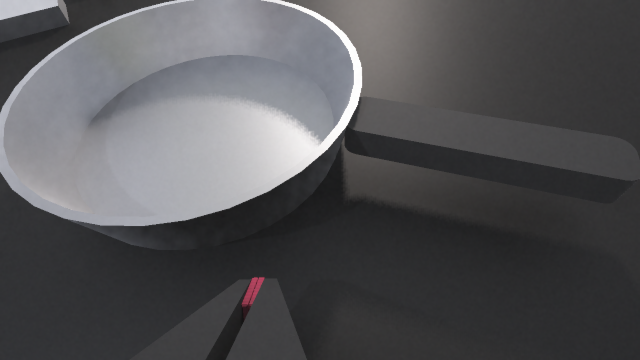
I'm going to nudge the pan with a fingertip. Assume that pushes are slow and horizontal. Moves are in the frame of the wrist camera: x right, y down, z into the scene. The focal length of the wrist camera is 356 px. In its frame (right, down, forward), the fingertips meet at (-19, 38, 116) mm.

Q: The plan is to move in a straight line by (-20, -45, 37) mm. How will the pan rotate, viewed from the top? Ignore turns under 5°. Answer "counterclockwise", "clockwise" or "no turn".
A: no turn

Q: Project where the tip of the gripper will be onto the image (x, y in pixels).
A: (229, 162)

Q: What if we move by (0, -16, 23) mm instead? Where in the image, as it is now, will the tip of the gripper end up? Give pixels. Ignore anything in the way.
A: (270, 235)

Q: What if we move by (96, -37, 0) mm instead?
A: (555, 183)

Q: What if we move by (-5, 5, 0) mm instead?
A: (244, 310)

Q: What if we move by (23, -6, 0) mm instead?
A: (331, 277)
